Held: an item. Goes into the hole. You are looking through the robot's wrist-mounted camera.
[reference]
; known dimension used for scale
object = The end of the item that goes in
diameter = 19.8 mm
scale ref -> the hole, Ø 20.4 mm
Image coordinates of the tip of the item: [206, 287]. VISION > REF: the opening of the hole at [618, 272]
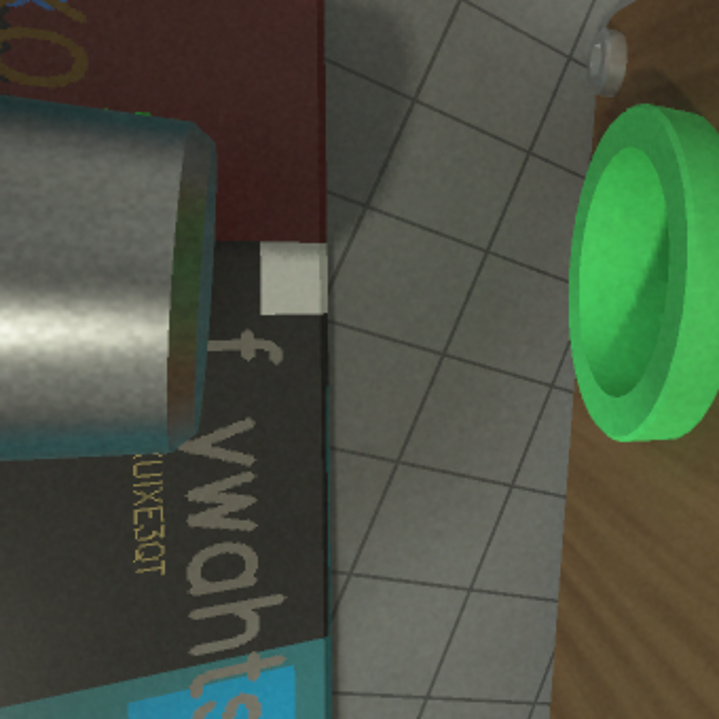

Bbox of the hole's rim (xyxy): [579, 147, 668, 397]
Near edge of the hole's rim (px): [668, 272]
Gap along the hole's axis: 25.7 mm
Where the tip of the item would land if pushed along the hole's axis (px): [622, 307]
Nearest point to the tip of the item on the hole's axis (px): [210, 242]

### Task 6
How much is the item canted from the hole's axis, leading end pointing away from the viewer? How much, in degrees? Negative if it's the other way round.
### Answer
0.0

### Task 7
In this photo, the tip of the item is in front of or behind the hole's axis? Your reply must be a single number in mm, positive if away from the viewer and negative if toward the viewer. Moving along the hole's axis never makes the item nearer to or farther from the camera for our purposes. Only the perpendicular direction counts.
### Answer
-1.4

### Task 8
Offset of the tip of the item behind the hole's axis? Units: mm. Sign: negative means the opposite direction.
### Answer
-1.4
